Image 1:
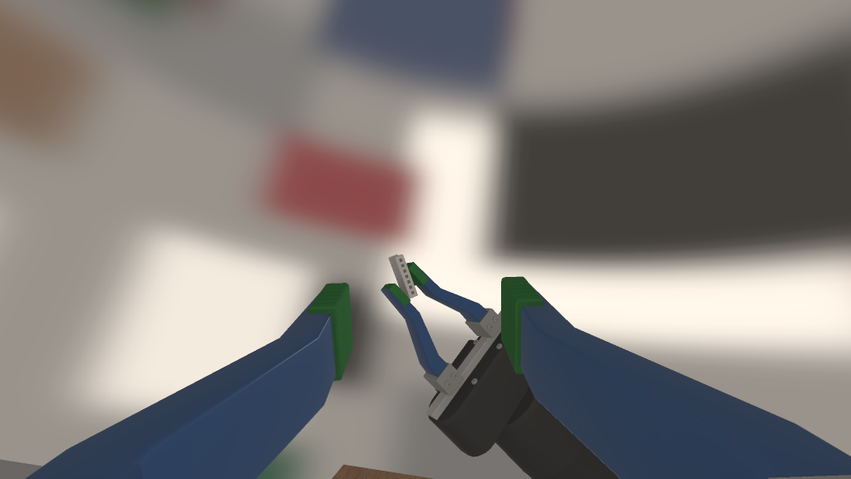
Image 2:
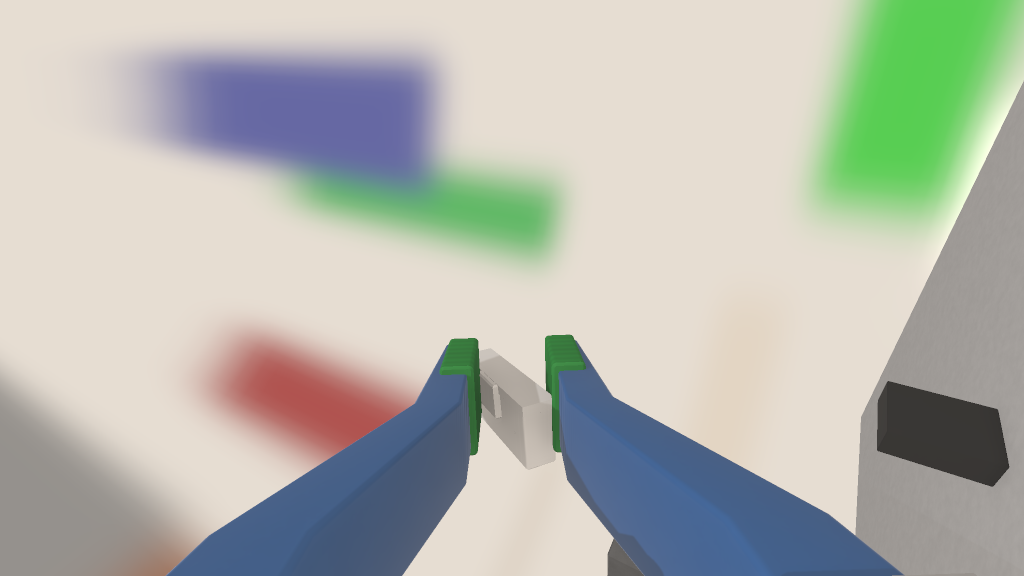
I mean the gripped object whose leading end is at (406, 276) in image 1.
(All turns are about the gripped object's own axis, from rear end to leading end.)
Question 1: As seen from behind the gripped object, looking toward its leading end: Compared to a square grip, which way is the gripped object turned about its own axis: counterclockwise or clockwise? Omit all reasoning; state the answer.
counterclockwise

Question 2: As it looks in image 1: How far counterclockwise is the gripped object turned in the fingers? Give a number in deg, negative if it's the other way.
-24

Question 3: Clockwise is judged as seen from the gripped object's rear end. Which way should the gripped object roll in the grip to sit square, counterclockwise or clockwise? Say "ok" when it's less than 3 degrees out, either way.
clockwise
